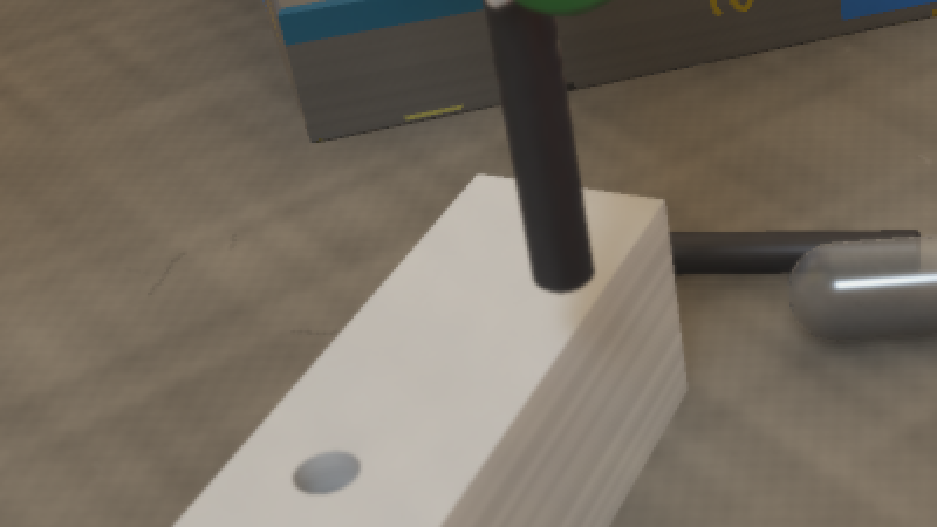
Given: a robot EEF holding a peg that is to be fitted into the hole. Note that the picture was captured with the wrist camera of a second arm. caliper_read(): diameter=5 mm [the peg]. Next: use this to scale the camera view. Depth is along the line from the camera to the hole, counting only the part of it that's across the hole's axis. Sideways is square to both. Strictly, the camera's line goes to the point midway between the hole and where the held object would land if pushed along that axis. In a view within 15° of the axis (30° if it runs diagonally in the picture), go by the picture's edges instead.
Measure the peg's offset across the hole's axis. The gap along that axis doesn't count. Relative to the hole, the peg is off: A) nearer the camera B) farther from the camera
B
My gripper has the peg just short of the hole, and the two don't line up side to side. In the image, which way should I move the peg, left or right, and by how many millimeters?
Left, 21.4 mm
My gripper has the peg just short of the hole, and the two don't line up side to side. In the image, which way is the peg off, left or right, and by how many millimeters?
Right, 21.4 mm
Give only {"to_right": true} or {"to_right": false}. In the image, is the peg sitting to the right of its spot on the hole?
{"to_right": true}
